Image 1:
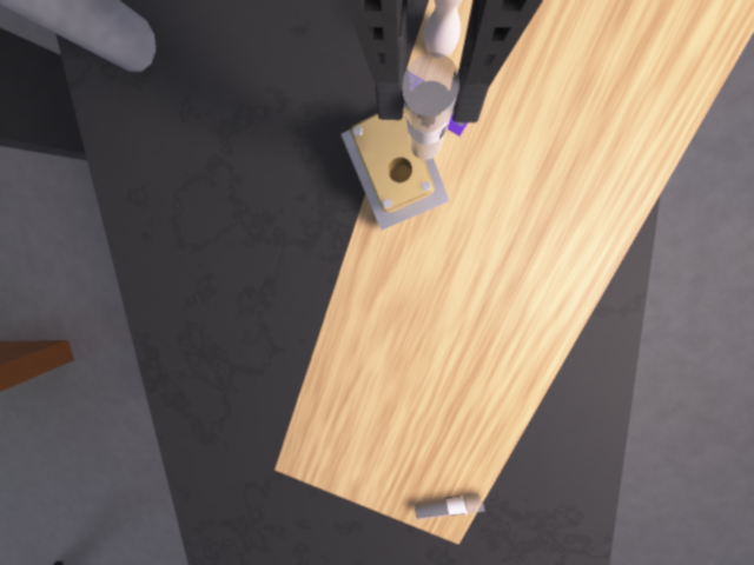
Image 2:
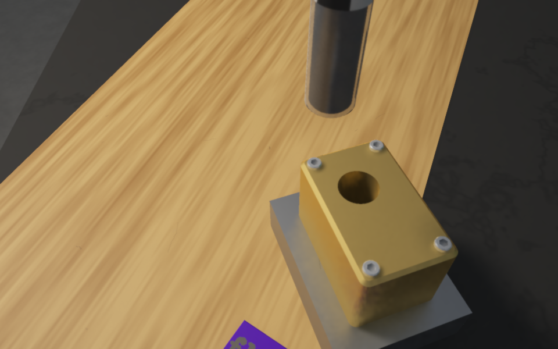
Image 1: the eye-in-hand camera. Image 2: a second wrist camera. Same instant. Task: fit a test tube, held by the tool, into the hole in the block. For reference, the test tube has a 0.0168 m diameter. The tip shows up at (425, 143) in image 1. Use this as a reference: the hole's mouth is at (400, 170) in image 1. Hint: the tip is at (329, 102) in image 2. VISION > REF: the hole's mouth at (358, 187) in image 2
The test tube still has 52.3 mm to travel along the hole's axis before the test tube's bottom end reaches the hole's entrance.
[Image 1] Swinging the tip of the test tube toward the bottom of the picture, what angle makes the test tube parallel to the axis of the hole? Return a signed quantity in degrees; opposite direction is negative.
0

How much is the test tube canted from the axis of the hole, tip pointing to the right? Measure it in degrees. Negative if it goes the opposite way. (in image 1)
+1

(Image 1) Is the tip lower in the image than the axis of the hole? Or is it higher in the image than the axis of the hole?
Higher

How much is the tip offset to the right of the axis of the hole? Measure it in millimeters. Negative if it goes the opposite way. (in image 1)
+16
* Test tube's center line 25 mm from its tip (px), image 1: (426, 131)
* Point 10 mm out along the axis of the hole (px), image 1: (399, 167)
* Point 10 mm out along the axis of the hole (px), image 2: (361, 172)
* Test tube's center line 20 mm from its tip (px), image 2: (335, 51)
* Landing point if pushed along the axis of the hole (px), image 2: (320, 196)
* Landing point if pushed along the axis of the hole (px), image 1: (422, 160)
